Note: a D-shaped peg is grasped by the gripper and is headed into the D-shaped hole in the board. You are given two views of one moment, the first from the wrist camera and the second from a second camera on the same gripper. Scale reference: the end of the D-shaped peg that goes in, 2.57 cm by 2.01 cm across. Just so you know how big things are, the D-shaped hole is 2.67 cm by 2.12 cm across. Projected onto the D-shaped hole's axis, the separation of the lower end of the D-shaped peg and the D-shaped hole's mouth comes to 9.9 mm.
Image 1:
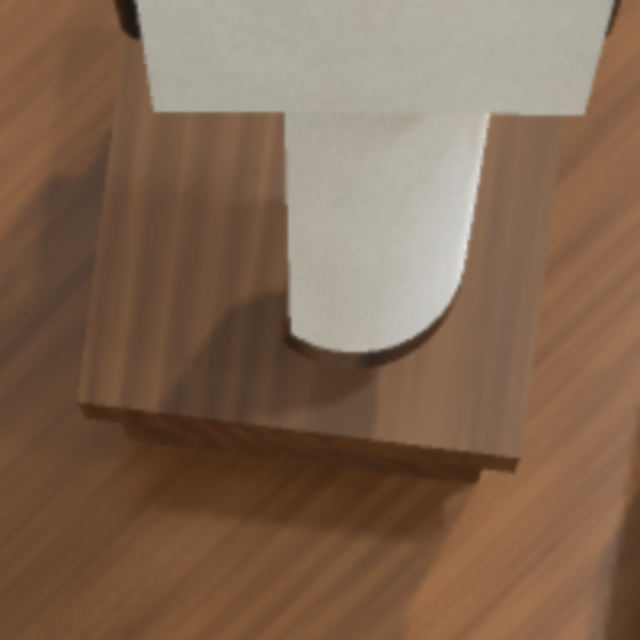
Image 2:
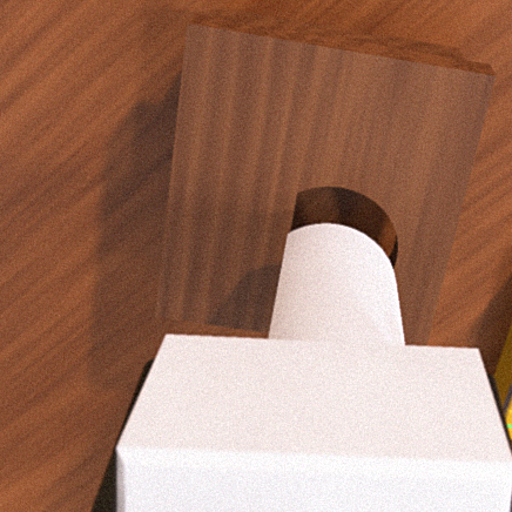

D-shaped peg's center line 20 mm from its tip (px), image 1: [359, 141]
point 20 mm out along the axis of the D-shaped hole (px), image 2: [325, 311]
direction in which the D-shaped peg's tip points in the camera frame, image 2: [-0.01, -0.21, 0.98]
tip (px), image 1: [354, 249]
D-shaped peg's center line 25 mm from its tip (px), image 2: [321, 364]
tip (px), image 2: [325, 290]
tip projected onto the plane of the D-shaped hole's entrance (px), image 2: [327, 260]
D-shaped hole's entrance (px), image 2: [328, 248]
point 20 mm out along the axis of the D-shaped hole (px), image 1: [358, 186]

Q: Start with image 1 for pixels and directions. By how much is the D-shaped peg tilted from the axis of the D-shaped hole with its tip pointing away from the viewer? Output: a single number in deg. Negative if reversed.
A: -9
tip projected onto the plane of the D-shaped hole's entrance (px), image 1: [352, 282]

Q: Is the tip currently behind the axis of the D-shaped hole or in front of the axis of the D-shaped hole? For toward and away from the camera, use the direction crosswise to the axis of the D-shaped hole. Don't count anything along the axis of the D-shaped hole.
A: in front
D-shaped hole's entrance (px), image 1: [354, 260]

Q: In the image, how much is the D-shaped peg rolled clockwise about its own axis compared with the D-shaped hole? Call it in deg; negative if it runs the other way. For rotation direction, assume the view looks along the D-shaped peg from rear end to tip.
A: -7

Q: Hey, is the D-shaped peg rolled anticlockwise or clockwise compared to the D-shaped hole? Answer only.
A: anticlockwise

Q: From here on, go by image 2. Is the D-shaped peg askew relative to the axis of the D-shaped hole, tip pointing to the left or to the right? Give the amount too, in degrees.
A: 0 degrees
